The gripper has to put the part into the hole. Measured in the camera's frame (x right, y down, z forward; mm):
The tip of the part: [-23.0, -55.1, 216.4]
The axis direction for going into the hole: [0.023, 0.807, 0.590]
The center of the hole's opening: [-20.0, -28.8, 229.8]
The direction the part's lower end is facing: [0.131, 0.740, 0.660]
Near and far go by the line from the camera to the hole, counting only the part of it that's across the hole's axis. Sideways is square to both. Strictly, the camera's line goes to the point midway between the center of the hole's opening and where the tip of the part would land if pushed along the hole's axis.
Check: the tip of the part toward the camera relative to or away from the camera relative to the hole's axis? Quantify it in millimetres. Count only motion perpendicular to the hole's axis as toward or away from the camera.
Away, 5 mm
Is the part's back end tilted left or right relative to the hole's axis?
Left
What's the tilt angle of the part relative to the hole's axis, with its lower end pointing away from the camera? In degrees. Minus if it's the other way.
4.8
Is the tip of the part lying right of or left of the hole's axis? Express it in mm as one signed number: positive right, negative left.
-2
